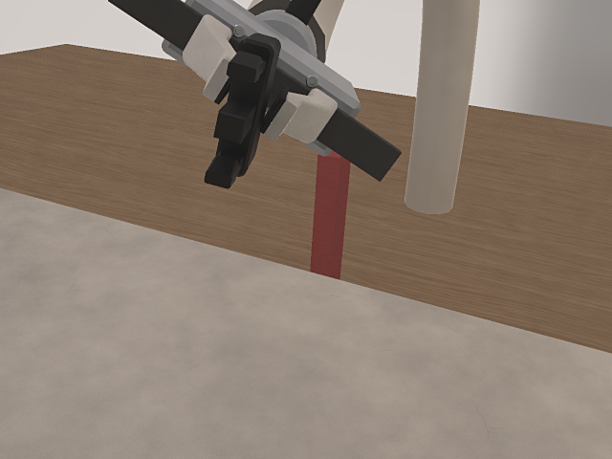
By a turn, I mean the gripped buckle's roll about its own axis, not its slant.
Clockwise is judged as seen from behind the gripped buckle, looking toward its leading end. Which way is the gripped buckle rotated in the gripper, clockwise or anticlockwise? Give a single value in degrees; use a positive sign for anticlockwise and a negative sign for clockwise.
-19

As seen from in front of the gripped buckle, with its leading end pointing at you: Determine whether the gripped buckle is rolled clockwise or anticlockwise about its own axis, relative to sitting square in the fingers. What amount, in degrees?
anticlockwise, 19 deg

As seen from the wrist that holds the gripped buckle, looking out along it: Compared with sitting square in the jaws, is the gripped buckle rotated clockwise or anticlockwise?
clockwise

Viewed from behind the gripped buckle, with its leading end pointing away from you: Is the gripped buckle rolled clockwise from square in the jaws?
yes
